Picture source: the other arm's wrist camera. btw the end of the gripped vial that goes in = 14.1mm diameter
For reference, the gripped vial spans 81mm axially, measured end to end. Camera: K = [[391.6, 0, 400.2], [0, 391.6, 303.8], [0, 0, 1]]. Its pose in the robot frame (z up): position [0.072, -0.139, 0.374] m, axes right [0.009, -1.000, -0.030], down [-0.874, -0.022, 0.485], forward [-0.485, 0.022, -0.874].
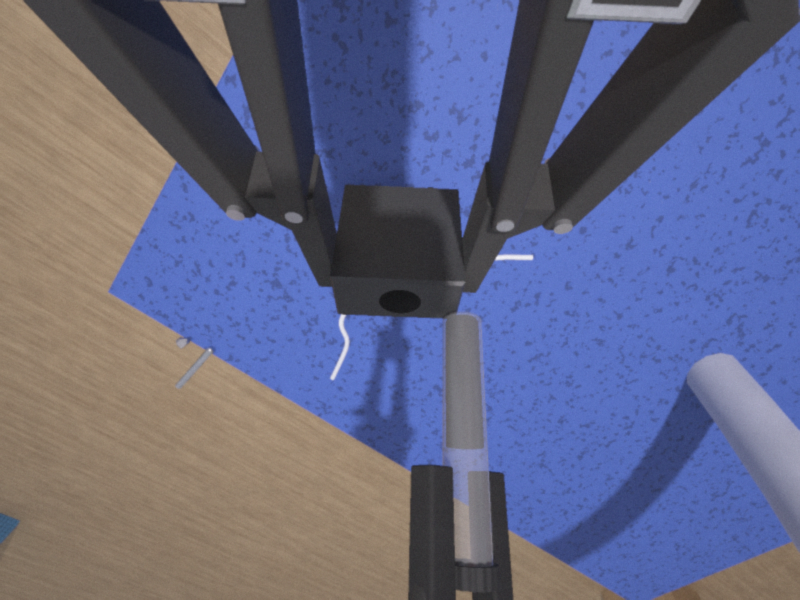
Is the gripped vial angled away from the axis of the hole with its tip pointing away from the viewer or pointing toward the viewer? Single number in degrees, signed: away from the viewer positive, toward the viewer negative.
-7
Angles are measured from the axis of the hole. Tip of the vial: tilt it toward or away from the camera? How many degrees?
Away, 7°
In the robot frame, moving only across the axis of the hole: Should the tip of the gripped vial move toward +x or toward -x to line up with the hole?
+x
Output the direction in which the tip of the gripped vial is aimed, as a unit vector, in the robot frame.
[0.57, -0.02, -0.82]
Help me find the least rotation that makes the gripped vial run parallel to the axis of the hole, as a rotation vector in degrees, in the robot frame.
[1, 7, 0]
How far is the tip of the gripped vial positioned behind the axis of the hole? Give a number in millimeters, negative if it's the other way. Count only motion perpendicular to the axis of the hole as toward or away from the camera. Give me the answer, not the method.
10
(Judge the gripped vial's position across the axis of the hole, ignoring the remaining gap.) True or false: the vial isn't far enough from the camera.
False
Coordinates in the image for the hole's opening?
(399, 302)
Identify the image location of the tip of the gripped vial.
(461, 318)
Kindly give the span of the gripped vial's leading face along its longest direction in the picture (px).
35 px
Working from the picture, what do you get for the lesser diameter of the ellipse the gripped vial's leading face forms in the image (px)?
14 px
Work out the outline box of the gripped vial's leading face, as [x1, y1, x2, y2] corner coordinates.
[444, 311, 479, 325]
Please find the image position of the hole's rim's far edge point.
(401, 313)
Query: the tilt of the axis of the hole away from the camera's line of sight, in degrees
56°
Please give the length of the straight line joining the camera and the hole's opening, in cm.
13.8 cm
